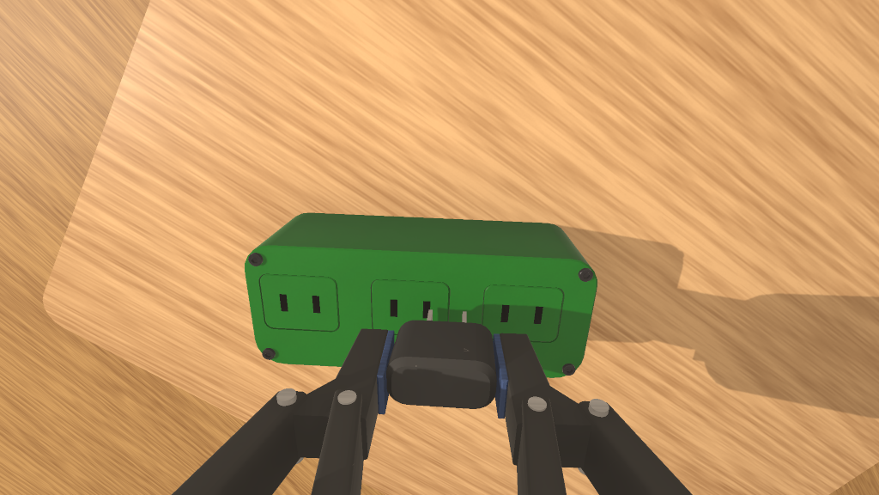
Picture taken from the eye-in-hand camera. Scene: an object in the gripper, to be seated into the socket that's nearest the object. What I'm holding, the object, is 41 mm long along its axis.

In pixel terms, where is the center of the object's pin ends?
[447, 317]
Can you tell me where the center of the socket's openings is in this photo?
[410, 309]
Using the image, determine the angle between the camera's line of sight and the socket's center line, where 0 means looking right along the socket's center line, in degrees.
30
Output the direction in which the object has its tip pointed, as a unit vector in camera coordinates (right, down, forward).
[0.07, -0.32, 0.94]
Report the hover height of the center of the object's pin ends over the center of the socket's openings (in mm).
2.6
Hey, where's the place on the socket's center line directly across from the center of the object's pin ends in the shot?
[409, 312]
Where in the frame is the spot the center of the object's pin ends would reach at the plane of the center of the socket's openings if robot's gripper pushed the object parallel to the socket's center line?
[447, 314]
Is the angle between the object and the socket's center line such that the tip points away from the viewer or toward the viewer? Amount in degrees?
2 degrees away
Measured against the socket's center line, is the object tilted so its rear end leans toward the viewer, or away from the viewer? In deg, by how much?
2 degrees toward
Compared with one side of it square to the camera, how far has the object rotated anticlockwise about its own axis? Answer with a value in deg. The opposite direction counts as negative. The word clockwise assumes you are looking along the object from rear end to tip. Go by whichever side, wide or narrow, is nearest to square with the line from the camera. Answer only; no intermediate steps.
4
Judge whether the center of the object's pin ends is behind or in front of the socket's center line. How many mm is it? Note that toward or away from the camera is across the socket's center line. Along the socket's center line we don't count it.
0.2 mm behind
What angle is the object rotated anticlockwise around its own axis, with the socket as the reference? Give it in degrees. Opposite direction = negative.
1
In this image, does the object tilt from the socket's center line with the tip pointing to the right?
yes
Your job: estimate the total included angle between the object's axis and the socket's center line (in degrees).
3
